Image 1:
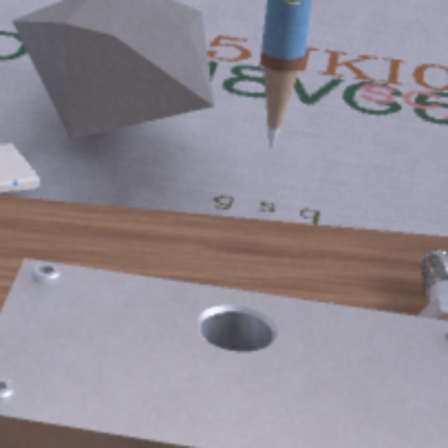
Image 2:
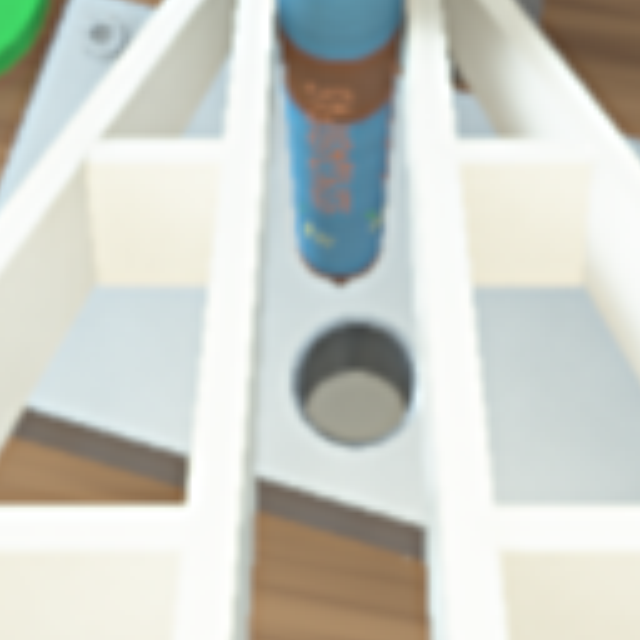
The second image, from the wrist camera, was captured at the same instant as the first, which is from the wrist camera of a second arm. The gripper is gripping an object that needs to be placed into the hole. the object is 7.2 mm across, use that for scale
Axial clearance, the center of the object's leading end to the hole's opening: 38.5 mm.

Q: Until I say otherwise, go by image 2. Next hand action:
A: It's lined up and straight, so guide it straight in.
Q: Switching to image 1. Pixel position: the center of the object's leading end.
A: (271, 147)
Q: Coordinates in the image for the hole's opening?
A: (236, 328)
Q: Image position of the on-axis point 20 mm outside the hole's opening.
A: (247, 235)
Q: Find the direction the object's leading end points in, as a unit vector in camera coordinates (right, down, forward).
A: [-0.04, 0.88, 0.47]
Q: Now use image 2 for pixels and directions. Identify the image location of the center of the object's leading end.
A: (339, 285)
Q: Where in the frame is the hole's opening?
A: (357, 380)
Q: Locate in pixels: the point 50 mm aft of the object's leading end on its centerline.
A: (339, 107)
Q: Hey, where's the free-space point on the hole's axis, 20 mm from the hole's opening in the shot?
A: (358, 343)
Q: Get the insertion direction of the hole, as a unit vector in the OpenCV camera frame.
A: [0.00, 0.37, 0.93]
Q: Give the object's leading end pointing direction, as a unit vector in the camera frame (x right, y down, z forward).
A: [0.00, 0.37, 0.93]
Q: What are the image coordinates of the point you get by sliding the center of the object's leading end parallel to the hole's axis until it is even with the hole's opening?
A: (340, 365)
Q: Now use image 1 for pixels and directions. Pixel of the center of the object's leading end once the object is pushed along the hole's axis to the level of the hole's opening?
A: (248, 333)
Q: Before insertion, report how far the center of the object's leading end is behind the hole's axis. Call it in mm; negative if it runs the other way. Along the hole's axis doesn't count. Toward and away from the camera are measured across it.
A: -1.2
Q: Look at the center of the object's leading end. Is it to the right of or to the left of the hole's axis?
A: Right
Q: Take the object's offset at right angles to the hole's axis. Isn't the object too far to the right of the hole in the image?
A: Yes
